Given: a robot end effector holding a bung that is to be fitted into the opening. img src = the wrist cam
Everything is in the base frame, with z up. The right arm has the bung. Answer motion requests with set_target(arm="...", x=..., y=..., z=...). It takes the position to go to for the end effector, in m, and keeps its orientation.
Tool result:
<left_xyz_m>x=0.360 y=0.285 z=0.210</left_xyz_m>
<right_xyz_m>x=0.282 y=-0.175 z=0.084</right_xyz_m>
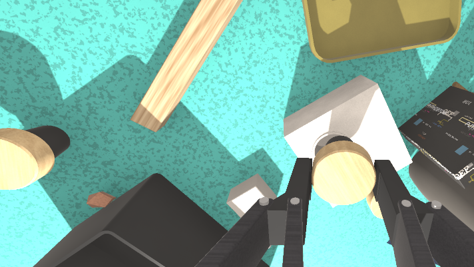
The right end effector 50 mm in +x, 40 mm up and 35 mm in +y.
set_target(arm="right", x=0.332, y=-0.140, z=0.124)
